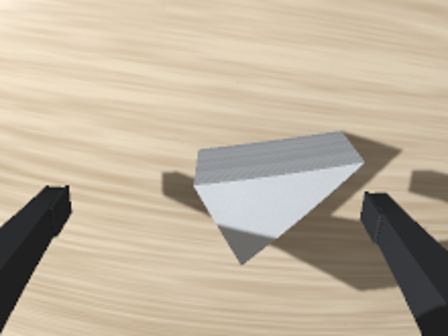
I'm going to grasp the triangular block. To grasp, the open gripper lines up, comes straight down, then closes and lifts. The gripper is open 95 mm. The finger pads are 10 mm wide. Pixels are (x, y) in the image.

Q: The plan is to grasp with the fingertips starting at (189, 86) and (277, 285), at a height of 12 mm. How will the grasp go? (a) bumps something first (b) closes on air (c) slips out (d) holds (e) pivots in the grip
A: d
